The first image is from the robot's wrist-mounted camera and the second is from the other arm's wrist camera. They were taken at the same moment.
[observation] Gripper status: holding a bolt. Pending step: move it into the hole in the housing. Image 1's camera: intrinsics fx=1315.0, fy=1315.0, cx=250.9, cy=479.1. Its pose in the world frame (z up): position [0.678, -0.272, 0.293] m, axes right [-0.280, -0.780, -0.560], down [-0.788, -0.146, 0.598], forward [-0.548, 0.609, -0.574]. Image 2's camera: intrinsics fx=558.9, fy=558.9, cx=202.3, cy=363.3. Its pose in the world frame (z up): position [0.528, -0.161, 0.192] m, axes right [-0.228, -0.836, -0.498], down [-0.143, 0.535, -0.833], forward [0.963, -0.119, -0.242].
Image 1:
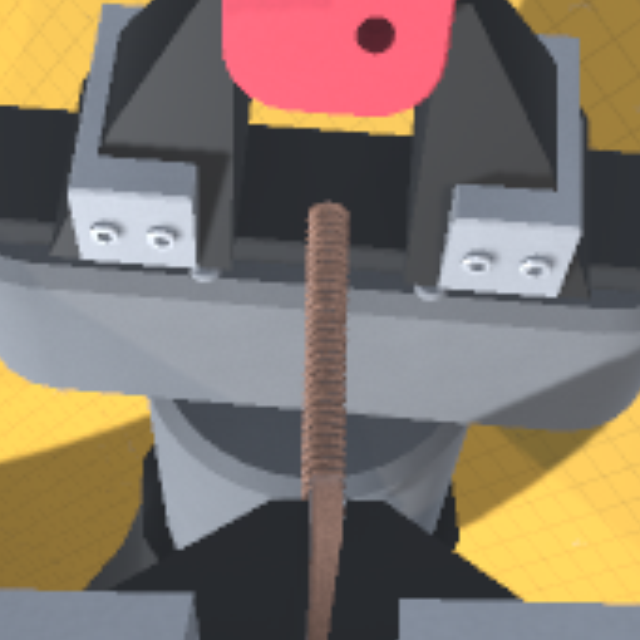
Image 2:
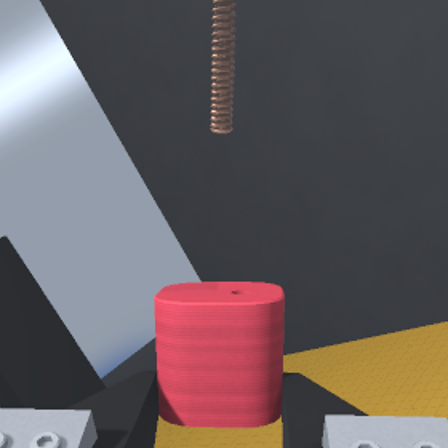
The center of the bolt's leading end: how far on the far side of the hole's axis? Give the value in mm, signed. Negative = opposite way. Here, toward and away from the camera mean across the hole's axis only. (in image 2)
-3.8
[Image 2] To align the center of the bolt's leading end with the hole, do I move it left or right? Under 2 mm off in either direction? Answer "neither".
Right
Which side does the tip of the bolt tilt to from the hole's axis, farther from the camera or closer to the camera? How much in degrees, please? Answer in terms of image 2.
21° farther
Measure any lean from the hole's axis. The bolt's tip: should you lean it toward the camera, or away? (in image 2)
toward
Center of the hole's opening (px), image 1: (375, 35)
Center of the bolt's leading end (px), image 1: (328, 212)
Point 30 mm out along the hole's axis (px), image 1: (367, 186)
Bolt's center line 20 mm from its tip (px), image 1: (324, 396)
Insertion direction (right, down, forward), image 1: [0.09, -0.71, 0.70]
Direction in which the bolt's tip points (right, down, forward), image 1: [0.04, -0.91, 0.41]
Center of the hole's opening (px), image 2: (241, 292)
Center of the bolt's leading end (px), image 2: (221, 130)
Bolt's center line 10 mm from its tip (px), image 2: (223, 66)
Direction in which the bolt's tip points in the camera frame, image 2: [0.00, 0.78, 0.62]
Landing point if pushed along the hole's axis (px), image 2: (223, 296)
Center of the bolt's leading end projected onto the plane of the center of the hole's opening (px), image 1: (341, 66)
